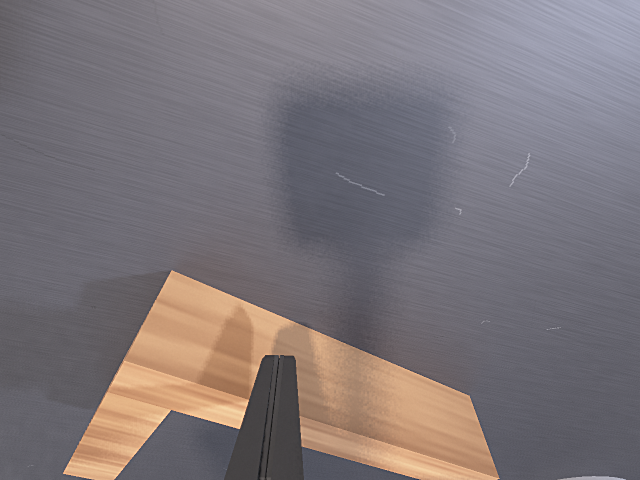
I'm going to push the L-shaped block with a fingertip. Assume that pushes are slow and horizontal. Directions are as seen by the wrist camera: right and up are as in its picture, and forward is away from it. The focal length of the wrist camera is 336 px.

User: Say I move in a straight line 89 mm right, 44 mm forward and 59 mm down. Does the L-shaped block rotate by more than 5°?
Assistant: No
